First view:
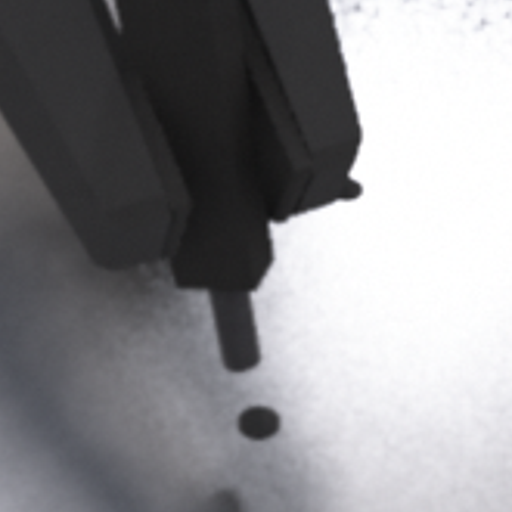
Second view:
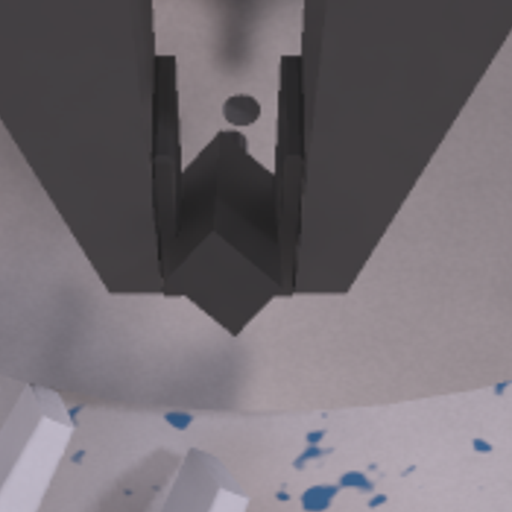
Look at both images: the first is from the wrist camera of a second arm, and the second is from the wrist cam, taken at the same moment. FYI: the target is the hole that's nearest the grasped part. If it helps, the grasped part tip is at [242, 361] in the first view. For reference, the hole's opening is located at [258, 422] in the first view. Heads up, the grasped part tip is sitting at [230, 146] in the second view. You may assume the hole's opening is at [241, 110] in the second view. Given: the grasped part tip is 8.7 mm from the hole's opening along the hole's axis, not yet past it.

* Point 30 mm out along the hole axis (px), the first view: [251, 200]
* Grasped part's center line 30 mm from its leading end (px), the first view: [186, 58]
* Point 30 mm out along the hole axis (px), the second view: [235, 281]
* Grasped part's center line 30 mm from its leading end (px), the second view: [226, 243]
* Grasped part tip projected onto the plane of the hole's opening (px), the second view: [232, 101]
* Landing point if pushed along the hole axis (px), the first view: [244, 417]
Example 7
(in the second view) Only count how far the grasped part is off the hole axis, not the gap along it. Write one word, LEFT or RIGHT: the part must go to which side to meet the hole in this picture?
RIGHT
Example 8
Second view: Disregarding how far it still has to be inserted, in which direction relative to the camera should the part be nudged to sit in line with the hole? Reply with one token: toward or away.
away
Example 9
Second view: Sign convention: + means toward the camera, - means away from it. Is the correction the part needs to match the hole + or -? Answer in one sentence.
The correction is -.
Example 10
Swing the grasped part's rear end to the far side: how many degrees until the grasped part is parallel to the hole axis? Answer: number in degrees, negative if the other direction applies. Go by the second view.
19
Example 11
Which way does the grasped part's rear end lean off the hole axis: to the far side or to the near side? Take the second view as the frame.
Near side
